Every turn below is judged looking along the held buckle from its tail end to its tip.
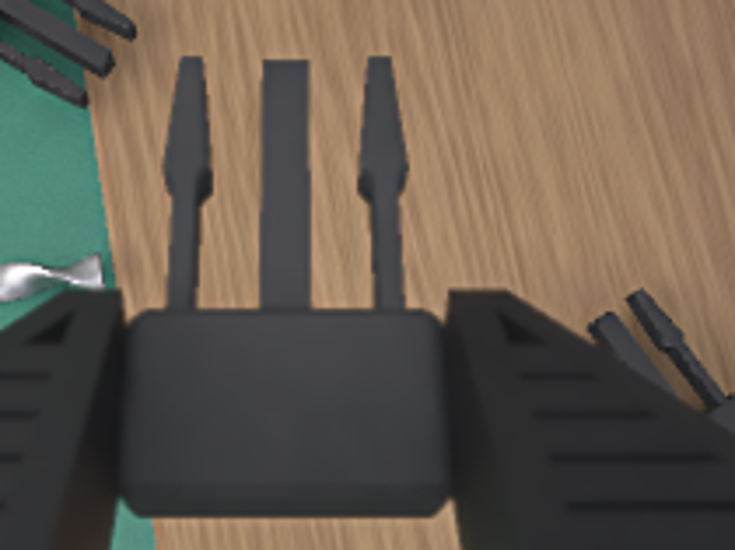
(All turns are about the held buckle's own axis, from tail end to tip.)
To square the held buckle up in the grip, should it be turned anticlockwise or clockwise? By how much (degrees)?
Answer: 0°
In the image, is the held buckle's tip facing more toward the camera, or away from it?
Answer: Away
